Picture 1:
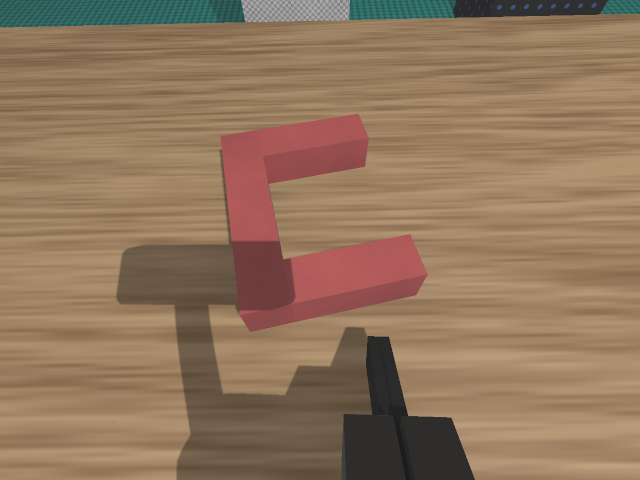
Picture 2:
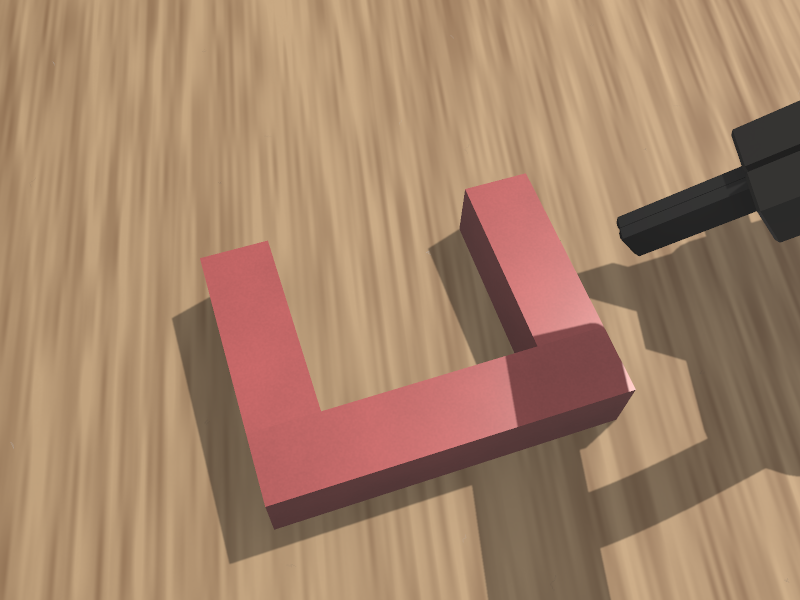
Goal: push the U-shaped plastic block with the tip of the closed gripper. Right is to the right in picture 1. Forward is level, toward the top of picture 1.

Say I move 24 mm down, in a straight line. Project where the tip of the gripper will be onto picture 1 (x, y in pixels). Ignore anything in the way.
(370, 362)

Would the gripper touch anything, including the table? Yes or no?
Yes

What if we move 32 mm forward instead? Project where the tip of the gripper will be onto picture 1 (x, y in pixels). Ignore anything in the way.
(370, 278)

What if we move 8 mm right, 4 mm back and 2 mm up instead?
(397, 358)

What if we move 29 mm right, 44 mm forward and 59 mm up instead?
(477, 165)
